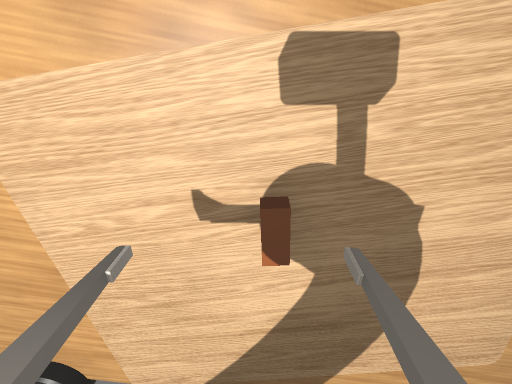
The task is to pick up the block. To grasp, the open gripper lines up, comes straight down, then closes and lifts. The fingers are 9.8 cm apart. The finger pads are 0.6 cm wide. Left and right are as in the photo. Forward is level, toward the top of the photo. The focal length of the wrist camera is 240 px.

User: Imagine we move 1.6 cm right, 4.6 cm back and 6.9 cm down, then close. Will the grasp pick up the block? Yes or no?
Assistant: Yes
